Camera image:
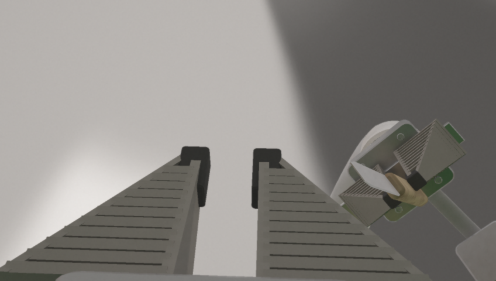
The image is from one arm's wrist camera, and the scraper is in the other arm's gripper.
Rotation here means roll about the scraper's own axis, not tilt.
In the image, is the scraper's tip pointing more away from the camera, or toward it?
Toward

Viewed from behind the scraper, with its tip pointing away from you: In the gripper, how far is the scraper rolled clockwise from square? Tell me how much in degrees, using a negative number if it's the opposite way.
0
